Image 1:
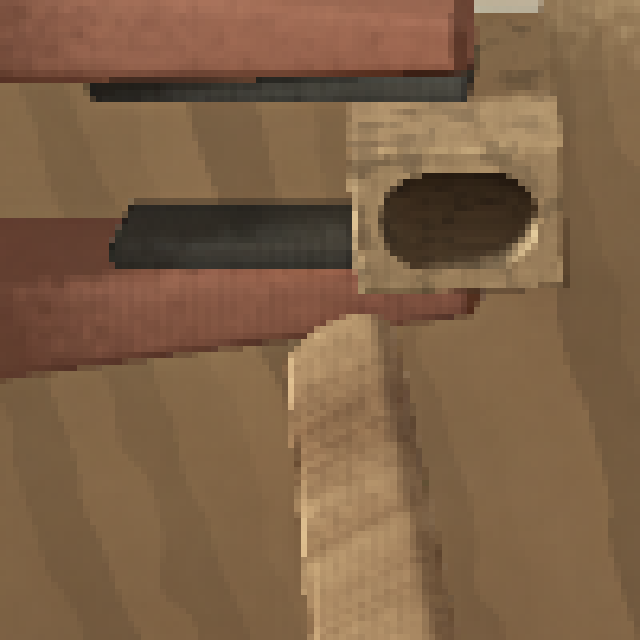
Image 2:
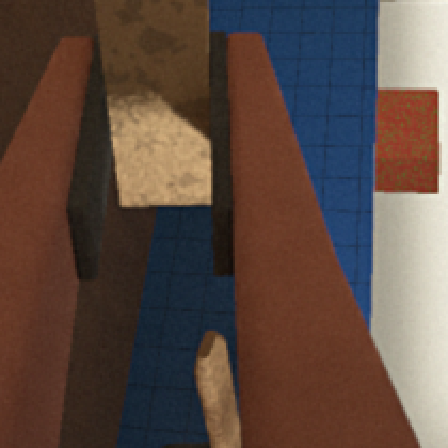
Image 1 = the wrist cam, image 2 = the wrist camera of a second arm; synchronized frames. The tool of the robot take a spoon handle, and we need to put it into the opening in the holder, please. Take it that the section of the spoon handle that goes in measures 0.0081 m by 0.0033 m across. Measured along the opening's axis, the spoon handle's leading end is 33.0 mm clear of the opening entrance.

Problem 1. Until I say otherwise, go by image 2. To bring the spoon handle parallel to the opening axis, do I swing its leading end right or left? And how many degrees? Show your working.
Leading end at (207, 344)
30 mm back along its center line: (223, 426)
If it were straight, that would be at (211, 438)
The difference has a component of 13.0 px right
At about 5.62 px/mm, that's 13.0 / 5.62 = 2.3 mm
Its back end leans asin(2.3 / 30) = 4° that way, so its leading end points left
Answer: Right, 4°

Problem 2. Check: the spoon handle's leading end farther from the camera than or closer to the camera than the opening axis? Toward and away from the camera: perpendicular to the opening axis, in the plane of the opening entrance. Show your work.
Image 2: leading end at (207, 344), opening at (169, 159)
Image 1: leading end at (339, 334), opening at (459, 221)
Let g be the gap along the axis, d the offset away from image 2's camera, and s the offset to the right in image 2
s ≈ 4.0 mm
In image 2 it looks 29.1 mm out along the axis: 0.68 g - 0.74 d + 0.02 s = 29.1
In image 1 it looks -8.8 mm across the axis (right is positive): 1.0 d + 0.06 s = -8.8
Solving: g = 32.8 mm, d = -9.0 mm
Answer: Closer

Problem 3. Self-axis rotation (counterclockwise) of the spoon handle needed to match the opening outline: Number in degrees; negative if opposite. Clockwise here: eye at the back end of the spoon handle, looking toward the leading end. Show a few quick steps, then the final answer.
Across its leading end, its midline runs from (201, 342) to (213, 346)
Matched to the opening, that would run from (201, 344) to (213, 343)
So it's rolled about 22° counterclockwise
Answer: -22

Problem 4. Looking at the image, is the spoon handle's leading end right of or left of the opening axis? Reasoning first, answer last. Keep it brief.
Leading end at (207, 344), opening at (169, 159)
Gap along the axis ≈ 33.0 mm
Pushed straight in, it lands at (201, 207)
Its miss has a component of 28.9 px right
Scale that way ≈ 7.28 px/mm
Offset = 28.9 / 7.28 = 4.0 mm
Answer: Right

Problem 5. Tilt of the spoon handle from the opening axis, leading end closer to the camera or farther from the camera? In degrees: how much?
Closer, 4°

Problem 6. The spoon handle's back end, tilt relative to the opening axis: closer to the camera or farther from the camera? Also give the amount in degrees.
Farther, 4°

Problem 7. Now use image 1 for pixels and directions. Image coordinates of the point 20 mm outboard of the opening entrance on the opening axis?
(465, 317)

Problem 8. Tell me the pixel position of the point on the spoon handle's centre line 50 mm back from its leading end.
(381, 631)

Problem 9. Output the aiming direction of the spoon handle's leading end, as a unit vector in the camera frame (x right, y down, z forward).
[-0.18, -0.48, 0.86]

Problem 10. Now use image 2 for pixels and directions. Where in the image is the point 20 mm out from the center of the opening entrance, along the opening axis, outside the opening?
(175, 247)

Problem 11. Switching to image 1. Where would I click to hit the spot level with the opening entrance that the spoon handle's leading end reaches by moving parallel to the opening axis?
(345, 172)

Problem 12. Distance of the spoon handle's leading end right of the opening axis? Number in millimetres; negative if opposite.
-9.1

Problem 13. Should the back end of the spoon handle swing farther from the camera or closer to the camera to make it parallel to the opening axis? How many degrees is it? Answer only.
Farther, 4°

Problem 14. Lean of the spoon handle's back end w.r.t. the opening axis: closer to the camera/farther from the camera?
Closer
